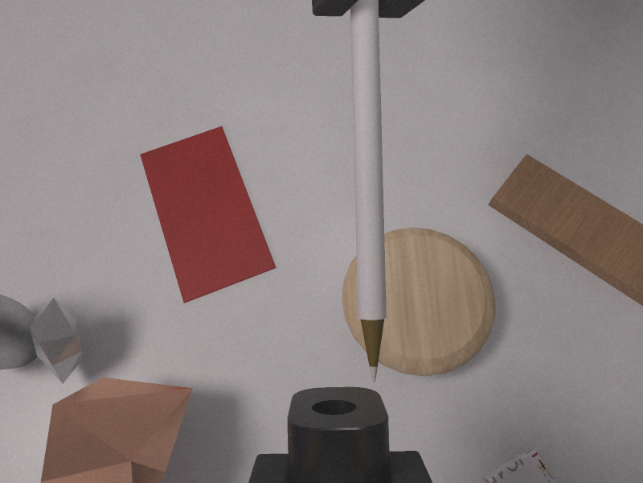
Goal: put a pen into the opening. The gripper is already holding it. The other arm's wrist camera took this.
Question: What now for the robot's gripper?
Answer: Move the pen 10.6 mm left and 10.0 mm closer to the camera. Then push it straight in.
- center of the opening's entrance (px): (334, 407)
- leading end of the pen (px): (373, 381)
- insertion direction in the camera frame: [0.02, 1.00, -0.01]
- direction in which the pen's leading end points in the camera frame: [0.02, 1.00, -0.01]
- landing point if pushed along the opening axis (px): (374, 394)
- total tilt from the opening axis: 0°
